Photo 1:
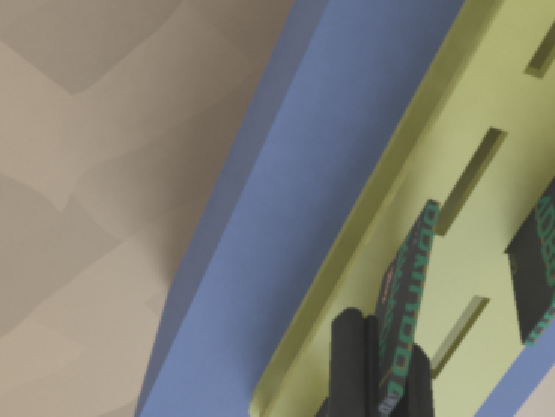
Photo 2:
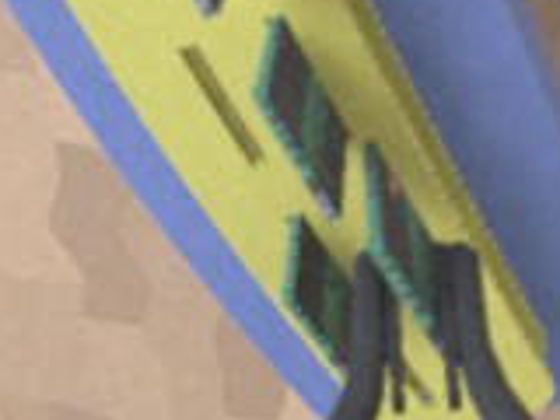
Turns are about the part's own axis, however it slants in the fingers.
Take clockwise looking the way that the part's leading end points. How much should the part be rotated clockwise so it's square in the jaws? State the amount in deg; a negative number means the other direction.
25

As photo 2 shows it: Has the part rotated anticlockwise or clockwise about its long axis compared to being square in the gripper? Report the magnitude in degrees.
Anticlockwise, 25°

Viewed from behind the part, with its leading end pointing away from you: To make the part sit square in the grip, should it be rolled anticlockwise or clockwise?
Clockwise

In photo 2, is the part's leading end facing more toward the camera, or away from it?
Away

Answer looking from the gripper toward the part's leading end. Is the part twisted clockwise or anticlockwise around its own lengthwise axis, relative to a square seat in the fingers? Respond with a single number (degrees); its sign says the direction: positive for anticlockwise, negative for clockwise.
25

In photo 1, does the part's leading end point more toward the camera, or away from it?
Away
